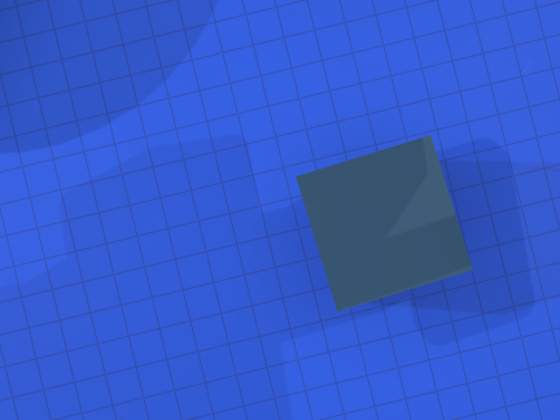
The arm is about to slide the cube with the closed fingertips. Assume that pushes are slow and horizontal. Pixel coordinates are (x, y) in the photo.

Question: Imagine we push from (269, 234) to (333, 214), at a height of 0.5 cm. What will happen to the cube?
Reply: It slides, and turns clockwise by about 10° (seen from above).
